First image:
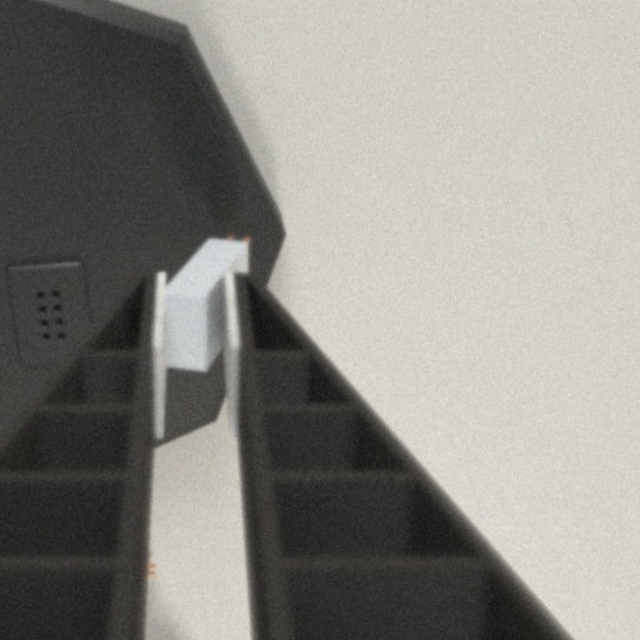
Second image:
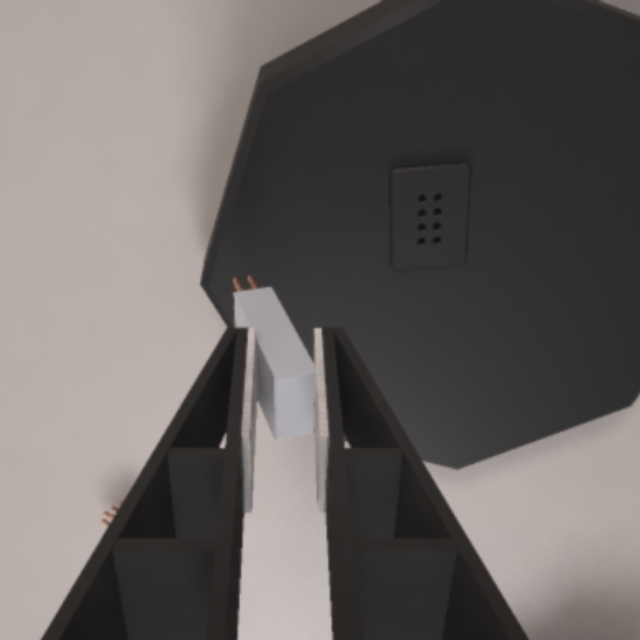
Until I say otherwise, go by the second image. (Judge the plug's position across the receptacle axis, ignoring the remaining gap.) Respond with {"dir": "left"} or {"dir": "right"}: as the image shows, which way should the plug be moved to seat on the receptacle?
{"dir": "right"}
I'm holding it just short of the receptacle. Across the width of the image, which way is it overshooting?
To the left.
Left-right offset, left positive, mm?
32.3 mm
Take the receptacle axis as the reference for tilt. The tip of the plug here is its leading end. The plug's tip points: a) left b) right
a
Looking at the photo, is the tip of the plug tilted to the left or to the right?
To the left.
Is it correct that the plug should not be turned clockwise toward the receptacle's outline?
Yes
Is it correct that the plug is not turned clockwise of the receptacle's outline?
No
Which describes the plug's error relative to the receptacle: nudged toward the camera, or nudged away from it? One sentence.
It's nudged away from the camera.
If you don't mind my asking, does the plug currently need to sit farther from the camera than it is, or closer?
closer
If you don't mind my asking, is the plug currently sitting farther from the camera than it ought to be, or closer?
farther
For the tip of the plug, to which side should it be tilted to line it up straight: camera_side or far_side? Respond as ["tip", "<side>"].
["tip", "far_side"]
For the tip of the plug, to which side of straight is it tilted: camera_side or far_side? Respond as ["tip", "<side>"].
["tip", "camera_side"]
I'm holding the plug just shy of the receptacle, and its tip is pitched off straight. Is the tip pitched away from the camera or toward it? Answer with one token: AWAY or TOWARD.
TOWARD
